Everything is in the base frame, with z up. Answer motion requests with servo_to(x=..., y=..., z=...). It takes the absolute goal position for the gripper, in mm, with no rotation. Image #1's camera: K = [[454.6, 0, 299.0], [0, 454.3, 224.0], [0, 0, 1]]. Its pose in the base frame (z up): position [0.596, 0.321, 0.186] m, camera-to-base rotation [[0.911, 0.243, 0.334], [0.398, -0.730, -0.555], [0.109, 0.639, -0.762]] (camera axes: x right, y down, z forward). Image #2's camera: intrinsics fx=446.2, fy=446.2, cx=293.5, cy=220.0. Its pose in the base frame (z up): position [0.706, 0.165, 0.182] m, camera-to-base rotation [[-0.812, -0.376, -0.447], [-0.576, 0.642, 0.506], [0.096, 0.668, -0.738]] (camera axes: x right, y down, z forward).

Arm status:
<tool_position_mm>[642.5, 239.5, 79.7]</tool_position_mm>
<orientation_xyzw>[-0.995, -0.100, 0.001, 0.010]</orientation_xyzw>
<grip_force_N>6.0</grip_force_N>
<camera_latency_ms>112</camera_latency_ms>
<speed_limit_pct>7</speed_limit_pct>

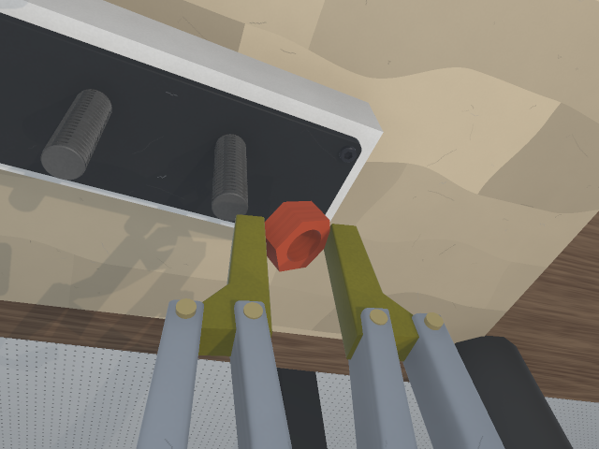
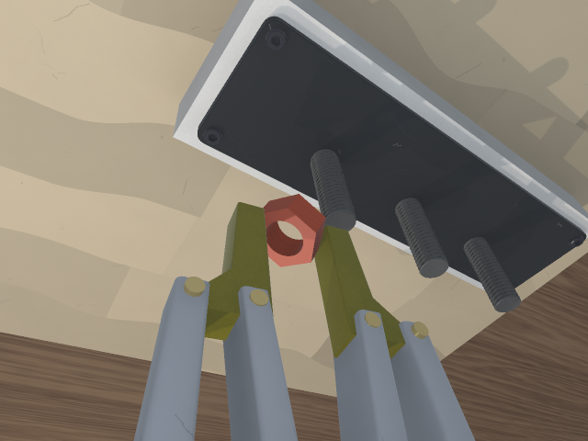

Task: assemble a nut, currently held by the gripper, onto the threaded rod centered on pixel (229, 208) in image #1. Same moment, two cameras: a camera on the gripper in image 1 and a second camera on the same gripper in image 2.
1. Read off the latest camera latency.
112 ms
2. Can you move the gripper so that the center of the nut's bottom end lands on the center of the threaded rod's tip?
servo_to(x=625.1, y=235.9, z=73.5)
